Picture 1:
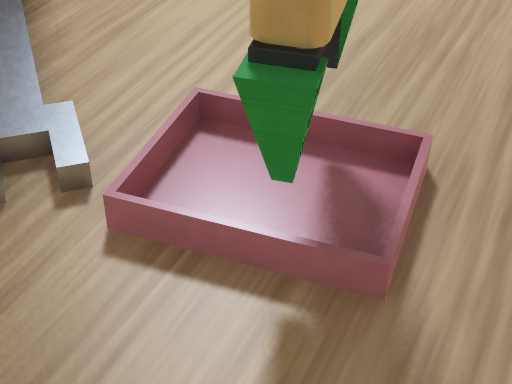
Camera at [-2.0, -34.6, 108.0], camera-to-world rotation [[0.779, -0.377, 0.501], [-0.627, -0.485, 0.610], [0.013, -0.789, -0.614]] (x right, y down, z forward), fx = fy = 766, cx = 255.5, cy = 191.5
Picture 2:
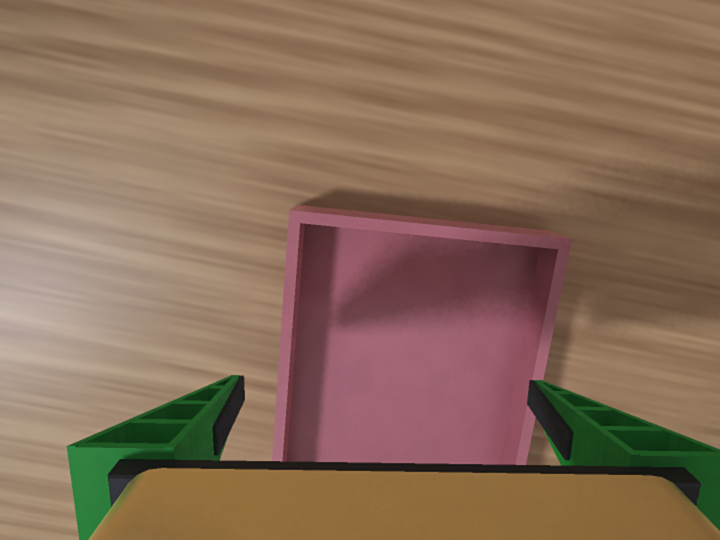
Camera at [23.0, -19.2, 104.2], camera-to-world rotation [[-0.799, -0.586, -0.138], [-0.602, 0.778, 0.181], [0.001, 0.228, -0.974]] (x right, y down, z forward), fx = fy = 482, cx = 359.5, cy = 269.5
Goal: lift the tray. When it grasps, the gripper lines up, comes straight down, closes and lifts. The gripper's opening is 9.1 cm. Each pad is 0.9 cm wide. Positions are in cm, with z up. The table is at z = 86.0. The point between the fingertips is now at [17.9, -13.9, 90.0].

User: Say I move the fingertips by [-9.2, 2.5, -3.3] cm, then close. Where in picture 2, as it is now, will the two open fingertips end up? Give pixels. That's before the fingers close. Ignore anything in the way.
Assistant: [411, 515] and [626, 518]

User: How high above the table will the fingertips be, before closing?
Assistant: 0.7 cm

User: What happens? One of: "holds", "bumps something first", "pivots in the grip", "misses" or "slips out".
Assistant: bumps something first

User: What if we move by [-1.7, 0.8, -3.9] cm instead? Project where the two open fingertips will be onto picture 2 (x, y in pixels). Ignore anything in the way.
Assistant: [289, 380] and [513, 384]

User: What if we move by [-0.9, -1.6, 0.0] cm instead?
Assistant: [297, 365] and [583, 370]
